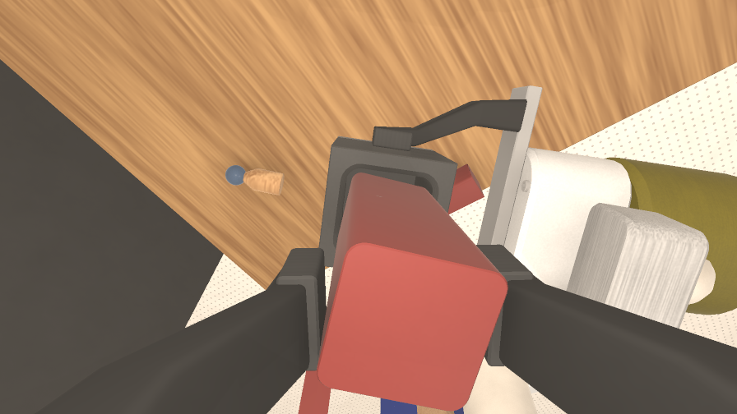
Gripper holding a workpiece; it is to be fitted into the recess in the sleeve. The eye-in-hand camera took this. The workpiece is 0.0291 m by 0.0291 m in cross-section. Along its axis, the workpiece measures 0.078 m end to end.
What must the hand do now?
Twist the workpiece 6° counterclockwise, as seen from its back end. Then push it straight in.
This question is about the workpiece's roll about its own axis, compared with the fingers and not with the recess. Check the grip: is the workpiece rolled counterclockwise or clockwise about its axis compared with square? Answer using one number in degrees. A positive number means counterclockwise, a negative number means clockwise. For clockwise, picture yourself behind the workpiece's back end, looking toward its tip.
-15
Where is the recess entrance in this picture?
x=385, y=216
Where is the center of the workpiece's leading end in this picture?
x=382, y=217
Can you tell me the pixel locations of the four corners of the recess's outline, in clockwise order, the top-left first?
x=347, y=167, x=436, y=179, x=420, y=262, x=336, y=251
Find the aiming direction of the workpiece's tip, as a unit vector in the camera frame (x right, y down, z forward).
[-0.02, -0.24, 0.97]
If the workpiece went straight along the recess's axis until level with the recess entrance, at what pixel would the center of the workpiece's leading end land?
x=382, y=215
